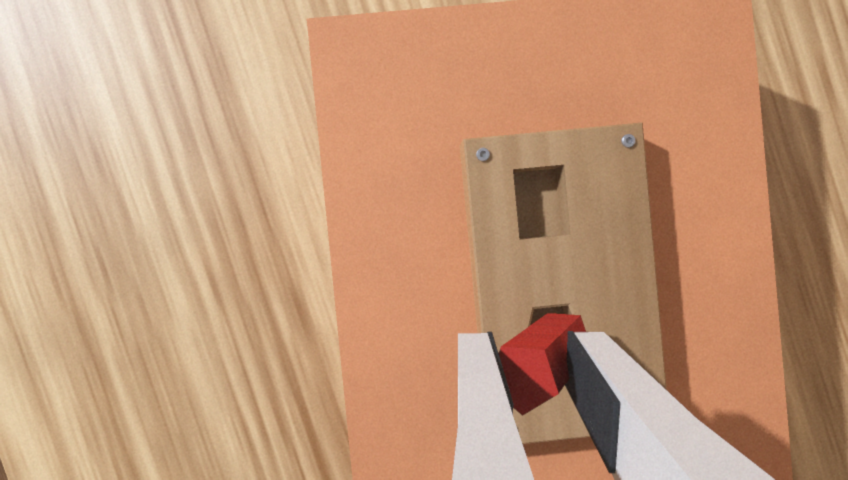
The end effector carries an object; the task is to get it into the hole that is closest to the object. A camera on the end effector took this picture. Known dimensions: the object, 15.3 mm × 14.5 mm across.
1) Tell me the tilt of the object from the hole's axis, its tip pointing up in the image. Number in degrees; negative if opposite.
1
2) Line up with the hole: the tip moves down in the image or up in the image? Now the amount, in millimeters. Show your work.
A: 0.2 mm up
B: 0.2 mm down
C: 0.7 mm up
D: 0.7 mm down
Tip at [564, 336], hole at [553, 331]
Gap along the axis ≈ 13.0 mm
Pushed straight in, it lands at [552, 329]
Its miss has a component of 2.3 px up in the image
Scale that way ≈ 3.19 px/mm
Offset = 2.3 / 3.19 = 0.7 mm
=> D
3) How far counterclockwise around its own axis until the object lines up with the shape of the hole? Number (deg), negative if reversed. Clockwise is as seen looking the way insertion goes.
5
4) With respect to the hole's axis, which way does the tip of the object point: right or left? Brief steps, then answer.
Tip at [564, 336]
30 mm back along its center line: [541, 359]
If it were straight, that would be at [598, 358]
The difference has a component of 53.9 px left
At about 4.15 px/mm, that's 53.9 / 4.15 = 13.0 mm
Its tail end leans asin(13.0 / 30) = 26° that way, so its tip points right
=> right
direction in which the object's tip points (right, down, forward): [0.41, -0.04, 0.91]
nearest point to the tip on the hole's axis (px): [565, 338]
